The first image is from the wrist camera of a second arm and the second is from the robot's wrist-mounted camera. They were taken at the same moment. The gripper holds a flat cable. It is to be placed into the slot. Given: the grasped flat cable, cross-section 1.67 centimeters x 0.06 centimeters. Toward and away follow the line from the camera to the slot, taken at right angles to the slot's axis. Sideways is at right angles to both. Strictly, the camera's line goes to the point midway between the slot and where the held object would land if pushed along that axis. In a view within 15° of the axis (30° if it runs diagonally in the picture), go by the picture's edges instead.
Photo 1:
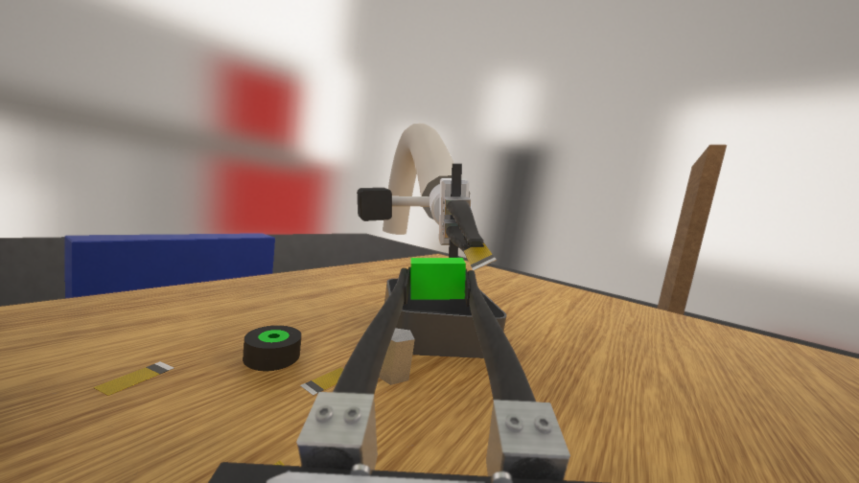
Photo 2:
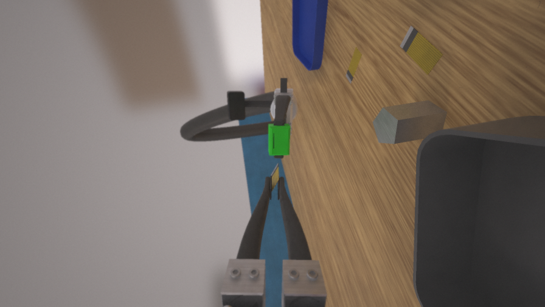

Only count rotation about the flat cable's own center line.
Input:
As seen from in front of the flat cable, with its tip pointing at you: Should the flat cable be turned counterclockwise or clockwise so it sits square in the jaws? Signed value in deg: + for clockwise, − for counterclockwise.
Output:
28
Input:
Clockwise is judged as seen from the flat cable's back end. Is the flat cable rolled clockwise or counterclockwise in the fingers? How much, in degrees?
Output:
clockwise, 28 deg
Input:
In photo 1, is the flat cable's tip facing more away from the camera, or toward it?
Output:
toward
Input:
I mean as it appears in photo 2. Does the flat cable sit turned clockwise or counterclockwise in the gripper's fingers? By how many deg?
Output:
clockwise, 28 deg
